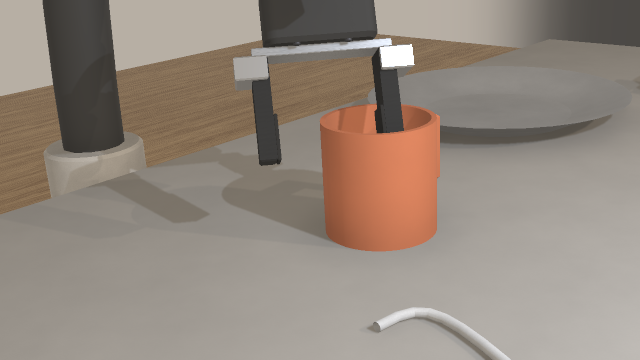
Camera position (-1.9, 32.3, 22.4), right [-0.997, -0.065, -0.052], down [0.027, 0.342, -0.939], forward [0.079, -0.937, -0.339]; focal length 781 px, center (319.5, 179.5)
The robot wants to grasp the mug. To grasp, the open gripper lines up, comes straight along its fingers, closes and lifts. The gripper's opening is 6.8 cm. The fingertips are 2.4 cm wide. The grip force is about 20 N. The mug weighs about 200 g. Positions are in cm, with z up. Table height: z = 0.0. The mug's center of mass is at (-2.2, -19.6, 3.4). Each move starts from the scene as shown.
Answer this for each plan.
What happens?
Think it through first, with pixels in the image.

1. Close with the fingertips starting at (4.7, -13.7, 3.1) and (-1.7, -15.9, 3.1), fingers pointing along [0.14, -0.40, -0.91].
Open fingertips: (278, 220) and (378, 204)
Their height above the table: 3.1 cm
Way in: a finger hits the mug at (401, 138).
Answer: A finger hits the mug on the way in.

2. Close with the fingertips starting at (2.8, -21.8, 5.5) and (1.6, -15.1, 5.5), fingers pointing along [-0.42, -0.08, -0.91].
Open fingertips: (314, 145) and (326, 175)
Their height above the table: 5.5 cm
Way in: clear.
The fingers overlap it by 2.1 cm from their tips.
They meet a corner or a slope.
That's too steep for friction to hold.
Answer: It slips out as the fingers close.

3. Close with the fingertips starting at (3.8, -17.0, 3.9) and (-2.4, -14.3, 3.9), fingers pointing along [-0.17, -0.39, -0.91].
Open fingertips: (297, 189) and (390, 202)
Their height above the table: 3.9 cm
Way in: clear.
The fingers overlap it by 1.8 cm from their tips.
They meet a corner or a slope.
That's too steep for friction to hold.
Answer: It slips out as the fingers close.

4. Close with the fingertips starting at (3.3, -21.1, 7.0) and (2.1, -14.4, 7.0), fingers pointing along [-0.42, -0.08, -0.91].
Open fingertips: (305, 127) and (316, 156)
Their height above the table: 7.0 cm
Way in: clear.
The fingers overlap it by 0.6 cm from their tips.
They meet a corner or a slope.
That's too steep for friction to hold.
Answer: It slips out as the fingers close.

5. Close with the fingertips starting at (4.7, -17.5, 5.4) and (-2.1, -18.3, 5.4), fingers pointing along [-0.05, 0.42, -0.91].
Open fingertips: (282, 166) and (382, 160)
Their height above the table: 5.4 cm
Way in: clear.
The fingers overlap it by 3.5 cm from their tips.
Width at the pads: 0.8 cm
Once gripped, the pads press on it about 15° from head-on.
Weight: about 200 g
Center of mass: (384, 180)
The pads can hold that.
Answer: It's held firmly, and lifts cleanly.

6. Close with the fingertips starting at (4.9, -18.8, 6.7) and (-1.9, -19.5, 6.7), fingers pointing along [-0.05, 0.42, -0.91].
Open fingertips: (280, 142) and (379, 136)
Their height above the table: 6.7 cm
Way in: clear.
The fingers overlap it by 2.1 cm from their tips.
Width at the pads: 1.1 cm
Once gripped, the pads press on it about 15° from head-on.
Weight: about 200 g
Center of mass: (384, 180)
The pads can hold that.
Answer: It's held firmly, and lifts cleanly.
